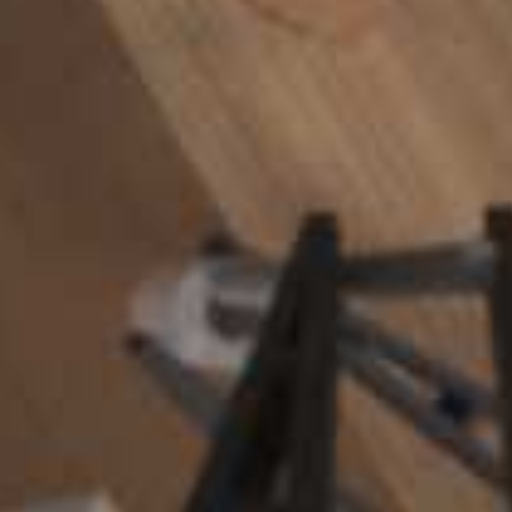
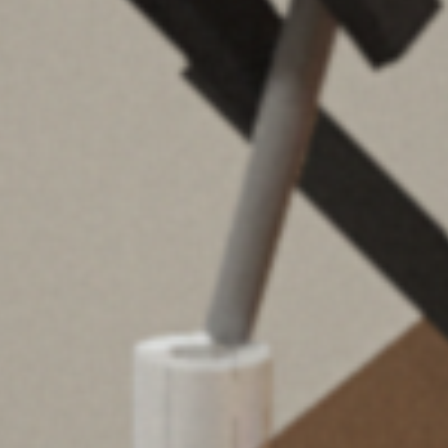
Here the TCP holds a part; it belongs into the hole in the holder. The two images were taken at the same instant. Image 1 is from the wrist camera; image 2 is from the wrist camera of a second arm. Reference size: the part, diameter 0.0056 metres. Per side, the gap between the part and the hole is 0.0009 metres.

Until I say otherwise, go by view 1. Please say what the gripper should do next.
Swing the part's rear end 20° left, pivoting on its tip. Move the part 0.7 mm right and 3.8 mm down in the image. Then guide it straight in.
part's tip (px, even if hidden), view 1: (229, 283)
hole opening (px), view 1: (233, 313)
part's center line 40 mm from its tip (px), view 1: (428, 271)
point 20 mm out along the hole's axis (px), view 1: (267, 314)
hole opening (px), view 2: (202, 351)
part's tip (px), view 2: (226, 336)
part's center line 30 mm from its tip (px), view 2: (294, 87)
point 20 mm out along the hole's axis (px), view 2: (204, 170)
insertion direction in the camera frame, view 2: [-0.01, 0.99, 0.11]
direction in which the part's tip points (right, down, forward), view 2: [-0.23, 0.90, 0.36]
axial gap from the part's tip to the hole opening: 0.9 mm
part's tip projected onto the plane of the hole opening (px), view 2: (226, 344)
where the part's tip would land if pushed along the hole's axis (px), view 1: (228, 283)
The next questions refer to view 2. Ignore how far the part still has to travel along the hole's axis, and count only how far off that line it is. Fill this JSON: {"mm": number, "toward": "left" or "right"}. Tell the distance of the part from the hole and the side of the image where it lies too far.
{"mm": 2.6, "toward": "right"}
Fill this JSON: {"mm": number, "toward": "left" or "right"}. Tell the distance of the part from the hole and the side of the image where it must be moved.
{"mm": 2.6, "toward": "left"}
